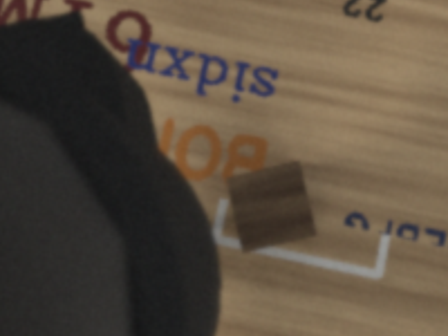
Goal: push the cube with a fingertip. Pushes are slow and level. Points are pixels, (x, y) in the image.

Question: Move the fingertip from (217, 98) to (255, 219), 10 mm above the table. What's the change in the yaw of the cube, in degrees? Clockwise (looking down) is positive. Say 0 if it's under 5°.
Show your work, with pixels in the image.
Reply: In the image, it goes mostly down.
The center of mass is at (271, 207).
The push's line passes left of the center of mass.
Pushing down, left of the center of mass, turns it counterclockwise.
Answer: -44
